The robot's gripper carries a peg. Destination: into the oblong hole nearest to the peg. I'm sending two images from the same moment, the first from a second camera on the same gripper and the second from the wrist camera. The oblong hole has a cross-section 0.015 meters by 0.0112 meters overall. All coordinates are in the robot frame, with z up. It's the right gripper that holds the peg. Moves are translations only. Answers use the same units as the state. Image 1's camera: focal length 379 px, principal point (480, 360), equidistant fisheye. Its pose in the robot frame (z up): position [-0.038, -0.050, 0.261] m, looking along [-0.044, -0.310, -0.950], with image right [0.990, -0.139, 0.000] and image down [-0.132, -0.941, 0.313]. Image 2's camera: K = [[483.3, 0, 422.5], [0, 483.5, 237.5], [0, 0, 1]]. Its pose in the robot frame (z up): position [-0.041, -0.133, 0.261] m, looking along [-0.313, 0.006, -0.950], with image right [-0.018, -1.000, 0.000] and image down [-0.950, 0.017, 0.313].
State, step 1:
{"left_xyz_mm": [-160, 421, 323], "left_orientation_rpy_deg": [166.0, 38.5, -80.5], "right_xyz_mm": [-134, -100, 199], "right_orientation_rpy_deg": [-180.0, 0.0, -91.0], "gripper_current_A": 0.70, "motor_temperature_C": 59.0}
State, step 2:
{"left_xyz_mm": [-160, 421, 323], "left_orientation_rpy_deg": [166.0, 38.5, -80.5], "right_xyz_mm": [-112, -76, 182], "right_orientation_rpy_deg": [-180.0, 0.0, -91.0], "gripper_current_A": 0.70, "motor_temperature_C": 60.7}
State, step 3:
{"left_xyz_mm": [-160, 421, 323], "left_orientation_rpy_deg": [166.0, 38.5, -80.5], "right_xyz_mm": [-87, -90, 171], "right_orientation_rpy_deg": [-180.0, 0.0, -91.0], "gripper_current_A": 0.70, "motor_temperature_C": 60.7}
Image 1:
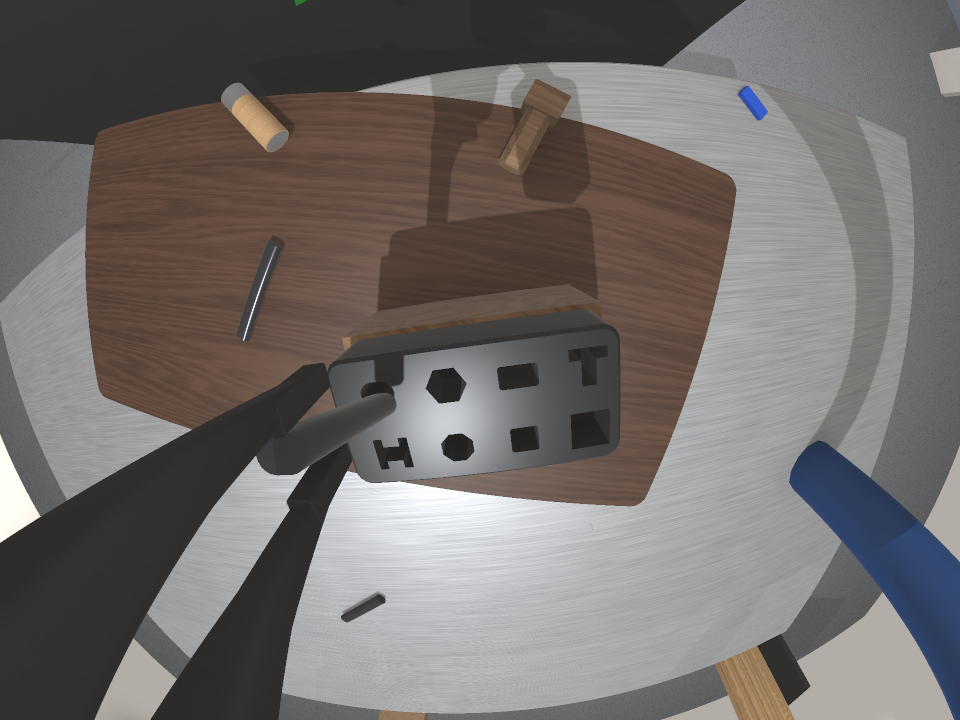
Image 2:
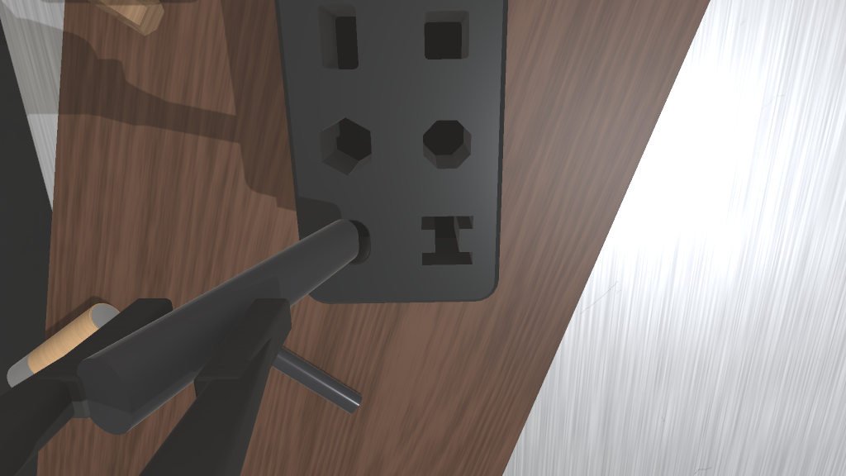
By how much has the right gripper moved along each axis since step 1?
[47, 10, -28]
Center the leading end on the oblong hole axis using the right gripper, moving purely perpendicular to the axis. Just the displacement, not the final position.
[-5, 0, 0]
